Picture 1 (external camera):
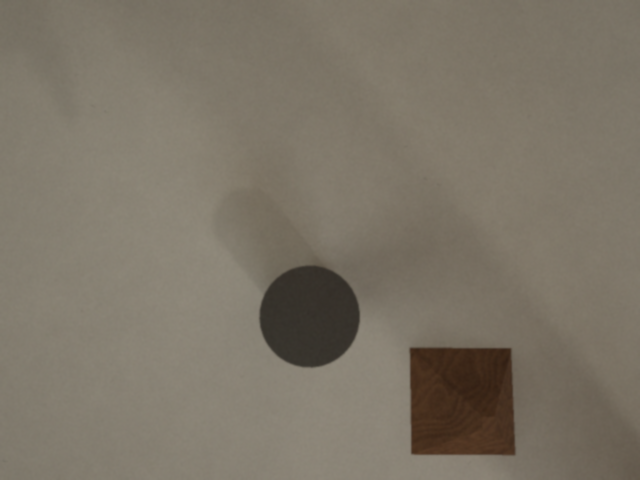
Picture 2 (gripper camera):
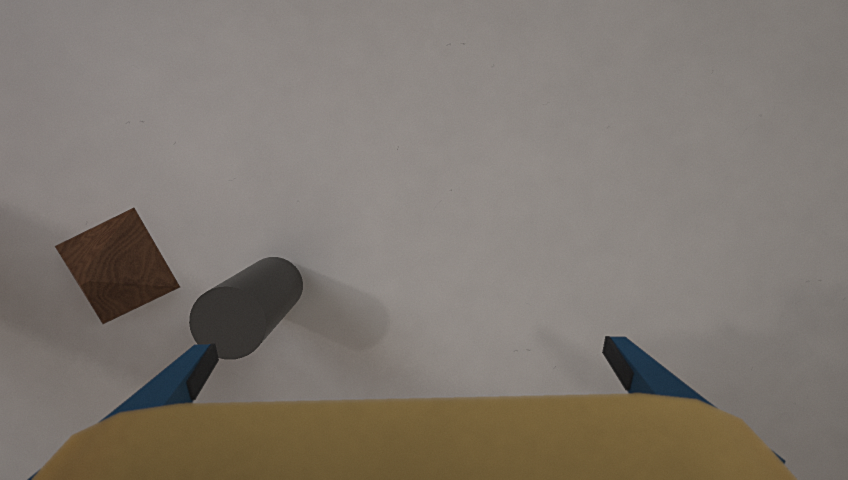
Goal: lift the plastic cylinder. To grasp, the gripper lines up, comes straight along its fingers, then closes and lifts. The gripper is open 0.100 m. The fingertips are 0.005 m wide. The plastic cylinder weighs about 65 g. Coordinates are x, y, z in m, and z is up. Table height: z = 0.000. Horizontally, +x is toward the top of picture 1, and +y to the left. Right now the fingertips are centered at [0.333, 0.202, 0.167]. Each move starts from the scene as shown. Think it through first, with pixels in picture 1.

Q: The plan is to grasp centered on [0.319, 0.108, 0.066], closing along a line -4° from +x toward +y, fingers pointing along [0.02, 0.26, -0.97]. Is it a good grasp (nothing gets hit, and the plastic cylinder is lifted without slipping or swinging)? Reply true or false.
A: Open fingertips: [317, 451] and [336, 179]
Their height above the table: 0.066 m
Way in: clear.
The fingers overlap it by 0.009 m from their tips.
Width at the pads: 0.033 m
Once gripped, the pads press on it about 15° from head-on.
Weight: about 65 g
Center of mass: [311, 307]
The pads can hold that.
Answer: true

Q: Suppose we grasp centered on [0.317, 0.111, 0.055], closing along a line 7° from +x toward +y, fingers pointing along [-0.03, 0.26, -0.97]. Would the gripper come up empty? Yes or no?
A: Open fingertips: [303, 192] and [332, 443]
Their height above the table: 0.055 m
Way in: clear.
The fingers overlap it by 0.020 m from their tips.
Width at the pads: 0.034 m
Once gripped, the pads press on it head-on.
Weight: about 65 g
Center of mass: [311, 307]
The pads can hold that.
Answer: No
